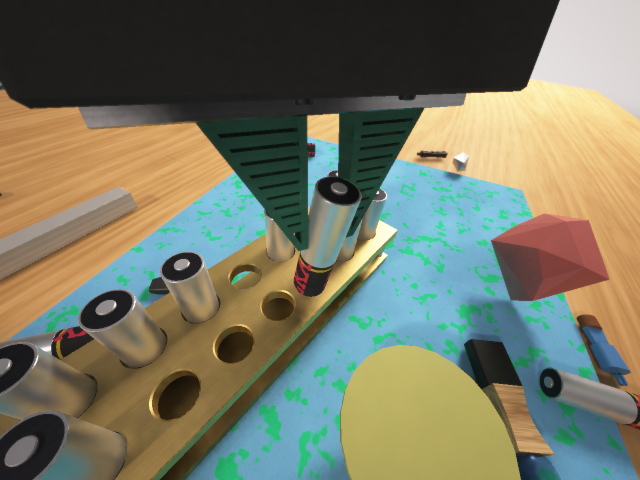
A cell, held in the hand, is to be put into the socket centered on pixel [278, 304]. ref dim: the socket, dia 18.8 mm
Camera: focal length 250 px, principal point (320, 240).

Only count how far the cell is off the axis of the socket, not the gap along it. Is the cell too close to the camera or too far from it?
Too far
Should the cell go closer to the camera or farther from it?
Closer
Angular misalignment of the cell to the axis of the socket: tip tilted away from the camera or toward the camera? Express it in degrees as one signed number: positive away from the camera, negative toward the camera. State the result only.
3.2
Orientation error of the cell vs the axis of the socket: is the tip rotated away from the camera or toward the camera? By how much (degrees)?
away, 3.2°
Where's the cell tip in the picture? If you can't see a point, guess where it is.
(309, 282)
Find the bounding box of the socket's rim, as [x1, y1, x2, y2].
[261, 290, 294, 319]
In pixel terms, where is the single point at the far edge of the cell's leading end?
(309, 269)
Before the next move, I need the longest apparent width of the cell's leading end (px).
32 px
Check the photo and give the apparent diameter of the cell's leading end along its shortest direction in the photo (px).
27 px
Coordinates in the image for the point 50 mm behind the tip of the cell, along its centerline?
(329, 218)
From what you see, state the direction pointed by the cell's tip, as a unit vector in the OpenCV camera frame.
[-0.20, 0.66, 0.72]
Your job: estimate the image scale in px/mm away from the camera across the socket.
1.6
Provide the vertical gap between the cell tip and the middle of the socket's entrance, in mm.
11.8 mm
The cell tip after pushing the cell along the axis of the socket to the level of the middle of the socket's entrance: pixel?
(308, 294)
